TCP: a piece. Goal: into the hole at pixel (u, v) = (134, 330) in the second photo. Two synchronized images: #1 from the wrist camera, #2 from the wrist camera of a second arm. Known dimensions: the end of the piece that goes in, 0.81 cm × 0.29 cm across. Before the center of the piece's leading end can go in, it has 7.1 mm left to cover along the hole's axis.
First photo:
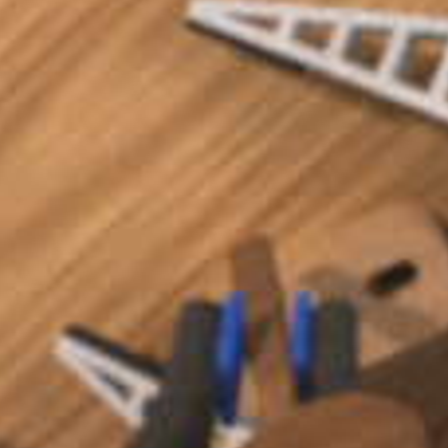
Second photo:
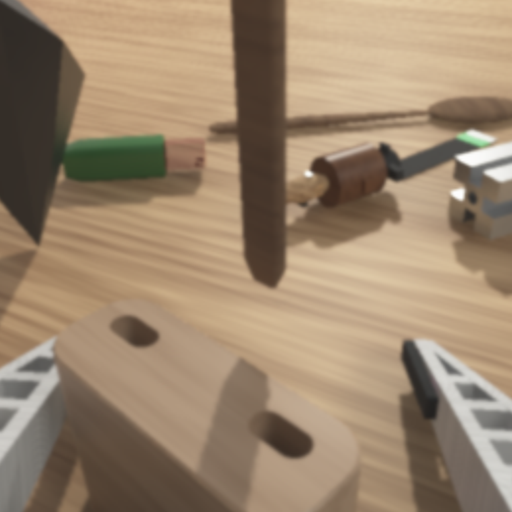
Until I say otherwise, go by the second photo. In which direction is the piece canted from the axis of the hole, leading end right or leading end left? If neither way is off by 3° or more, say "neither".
neither
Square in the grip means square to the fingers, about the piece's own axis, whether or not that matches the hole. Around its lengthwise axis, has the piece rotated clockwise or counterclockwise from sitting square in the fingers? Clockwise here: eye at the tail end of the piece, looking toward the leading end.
counterclockwise
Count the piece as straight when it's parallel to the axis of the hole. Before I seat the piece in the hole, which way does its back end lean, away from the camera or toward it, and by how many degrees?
Toward the camera, by 8 degrees.
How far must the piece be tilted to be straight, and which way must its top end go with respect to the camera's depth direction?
8 degrees, top end away from the camera
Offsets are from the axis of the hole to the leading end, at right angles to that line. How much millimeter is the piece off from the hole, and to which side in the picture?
23 mm to the right
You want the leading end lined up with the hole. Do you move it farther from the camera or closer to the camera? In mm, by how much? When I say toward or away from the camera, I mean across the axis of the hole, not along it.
closer, 1 mm
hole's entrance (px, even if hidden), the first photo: (230, 353)
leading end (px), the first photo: (247, 244)
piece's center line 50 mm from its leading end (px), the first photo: (261, 316)
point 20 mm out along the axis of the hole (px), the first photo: (219, 381)
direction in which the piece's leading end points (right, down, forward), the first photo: [-0.13, -0.20, 0.97]
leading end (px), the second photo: (265, 281)
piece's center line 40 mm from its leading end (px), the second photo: (259, 53)
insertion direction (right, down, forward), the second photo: [0.04, 0.83, 0.56]
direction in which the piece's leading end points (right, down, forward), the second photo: [0.05, 0.75, 0.66]
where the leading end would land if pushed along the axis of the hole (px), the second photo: (265, 315)
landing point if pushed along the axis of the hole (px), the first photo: (251, 237)
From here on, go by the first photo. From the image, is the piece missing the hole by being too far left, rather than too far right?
No
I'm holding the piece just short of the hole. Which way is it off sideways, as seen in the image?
Right.
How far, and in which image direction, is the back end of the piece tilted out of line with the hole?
7° to the right
